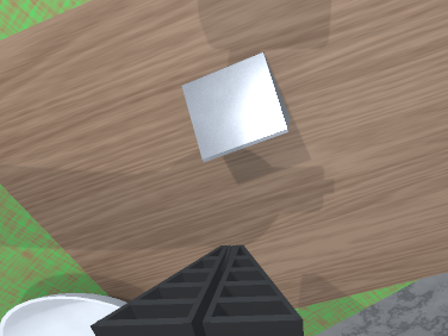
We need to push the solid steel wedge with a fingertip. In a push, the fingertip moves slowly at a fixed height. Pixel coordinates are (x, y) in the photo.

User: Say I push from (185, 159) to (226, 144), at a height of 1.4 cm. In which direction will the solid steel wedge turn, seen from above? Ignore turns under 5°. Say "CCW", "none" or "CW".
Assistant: CCW
